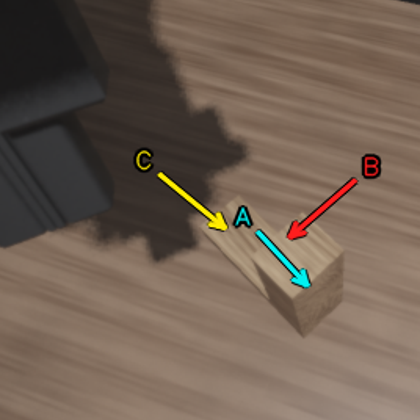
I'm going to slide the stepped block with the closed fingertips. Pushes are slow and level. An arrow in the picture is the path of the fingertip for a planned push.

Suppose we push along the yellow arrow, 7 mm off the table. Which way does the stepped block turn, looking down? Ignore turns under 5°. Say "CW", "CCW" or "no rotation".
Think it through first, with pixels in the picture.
The push goes from [160, 174] to [224, 227].
In the picture, it goes mostly right.
The center of mass is at [288, 271]. Projected to the push's height, it's at [291, 285].
The push's line passes through the center of mass.
Pushing right, through the center of mass, slides it with almost no turn.
Answer: no rotation
